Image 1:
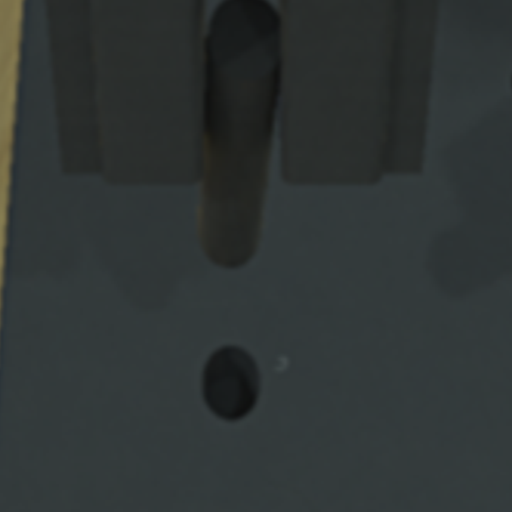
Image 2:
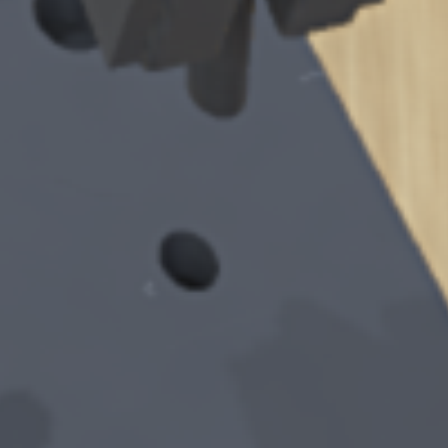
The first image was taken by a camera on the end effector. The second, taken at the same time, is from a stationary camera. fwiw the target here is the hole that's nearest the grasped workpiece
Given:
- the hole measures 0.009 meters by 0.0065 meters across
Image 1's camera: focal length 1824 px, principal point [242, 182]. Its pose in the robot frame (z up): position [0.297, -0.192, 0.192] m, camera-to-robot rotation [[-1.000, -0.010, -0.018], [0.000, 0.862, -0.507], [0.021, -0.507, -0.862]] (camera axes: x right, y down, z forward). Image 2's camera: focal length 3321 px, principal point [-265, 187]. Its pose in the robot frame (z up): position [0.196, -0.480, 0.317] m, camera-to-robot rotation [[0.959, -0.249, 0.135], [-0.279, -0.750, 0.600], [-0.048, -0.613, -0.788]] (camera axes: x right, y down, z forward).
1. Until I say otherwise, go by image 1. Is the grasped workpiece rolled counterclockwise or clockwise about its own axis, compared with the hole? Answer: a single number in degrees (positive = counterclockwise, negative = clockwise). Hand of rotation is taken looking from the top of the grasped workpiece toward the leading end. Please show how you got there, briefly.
Across its leading end, its midline runs from [197, 227] to [262, 228]
Matched to the hole, that would run from [197, 227] to [262, 228]
So it's rolled about 0°
Final answer: 0
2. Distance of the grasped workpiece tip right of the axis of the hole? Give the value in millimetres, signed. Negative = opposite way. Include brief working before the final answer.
Leading end at [229, 227], hole at [230, 382]
Gap along the axis ≈ 32.2 mm
Pushed straight in, it lands at [225, 371]
Its miss has a component of 5.9 px left
Scale that way ≈ 9.21 px/mm
Offset = 5.9 / 9.21 = 0.6 mm
Final answer: -0.6
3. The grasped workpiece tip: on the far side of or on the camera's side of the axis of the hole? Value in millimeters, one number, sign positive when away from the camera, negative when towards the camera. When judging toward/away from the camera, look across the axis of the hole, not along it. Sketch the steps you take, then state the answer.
Image 1: leading end at [229, 227], hole at [230, 382]
Image 2: leading end at [216, 87], hole at [188, 260]
Let g be the gap along the axis, d the offset away from image 1's camera, and s the offset to the right in image 1
s ≈ -0.6 mm
In image 1 it looks 14.4 mm out along the axis: 0.41 g + 0.91 d = 14.4
In image 2 it looks 18.6 mm out along the axis: 0.6 g - 0.73 d - 0.33 s = 18.6
Solving: g = 32.2 mm, d = 1.3 mm
Final answer: 1.3
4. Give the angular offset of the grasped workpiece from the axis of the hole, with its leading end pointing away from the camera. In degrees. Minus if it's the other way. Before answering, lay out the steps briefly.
If it were straight, the grasped workpiece would be seen about 29° from end-on
It's seen about 30° from end-on
Its top leans 30 - 29 = 1° away from the camera, so its leading end points towards the camera
Final answer: -1
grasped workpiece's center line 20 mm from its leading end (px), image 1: [239, 110]
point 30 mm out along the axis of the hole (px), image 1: [235, 251]
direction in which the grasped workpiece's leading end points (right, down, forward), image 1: [-0.05, 0.51, 0.86]
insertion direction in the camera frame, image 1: [-0.02, 0.51, 0.86]
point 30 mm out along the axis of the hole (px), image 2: [205, 93]
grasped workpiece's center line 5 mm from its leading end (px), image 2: [218, 57]
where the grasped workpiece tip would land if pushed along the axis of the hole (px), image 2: [197, 268]
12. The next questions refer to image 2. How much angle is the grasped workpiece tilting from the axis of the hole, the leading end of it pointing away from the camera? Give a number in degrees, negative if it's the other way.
1
